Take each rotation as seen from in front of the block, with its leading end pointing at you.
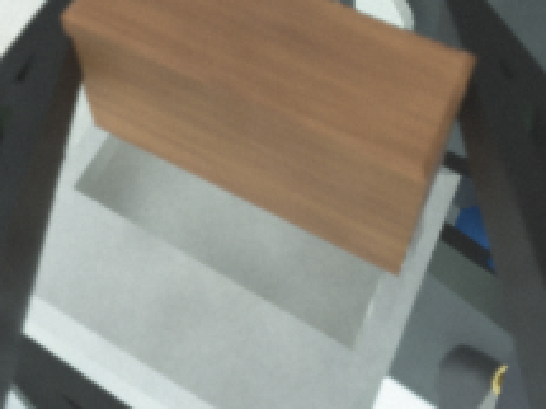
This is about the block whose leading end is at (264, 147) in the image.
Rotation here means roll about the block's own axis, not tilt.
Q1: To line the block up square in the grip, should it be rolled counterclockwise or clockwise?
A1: Clockwise
